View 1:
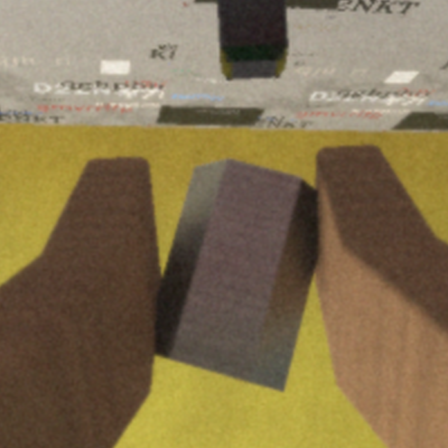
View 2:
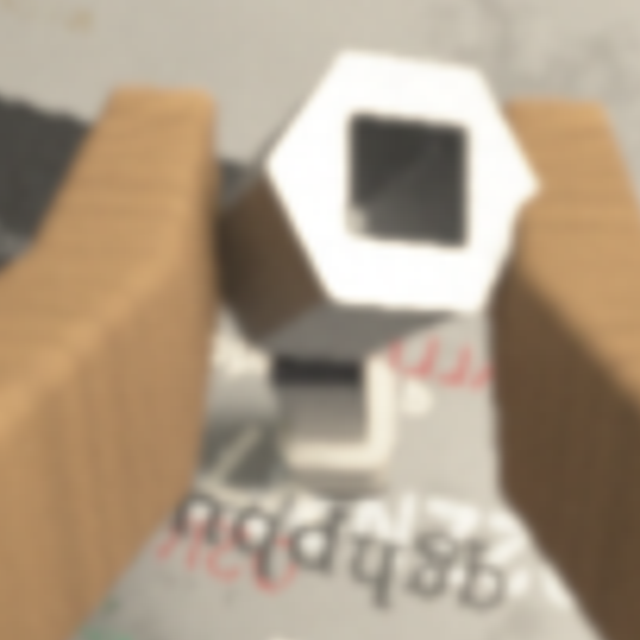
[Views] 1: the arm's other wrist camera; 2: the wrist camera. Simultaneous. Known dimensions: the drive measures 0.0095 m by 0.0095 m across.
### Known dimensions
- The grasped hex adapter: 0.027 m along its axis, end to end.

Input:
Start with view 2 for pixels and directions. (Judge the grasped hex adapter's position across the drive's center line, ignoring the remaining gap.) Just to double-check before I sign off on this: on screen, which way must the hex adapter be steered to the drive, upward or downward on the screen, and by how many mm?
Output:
Downward, 4.0 mm

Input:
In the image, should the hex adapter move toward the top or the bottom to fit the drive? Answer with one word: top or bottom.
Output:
bottom

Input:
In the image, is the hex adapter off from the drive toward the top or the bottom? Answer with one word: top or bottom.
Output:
top

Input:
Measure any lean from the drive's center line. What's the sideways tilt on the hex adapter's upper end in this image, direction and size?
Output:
Right, 18.0°
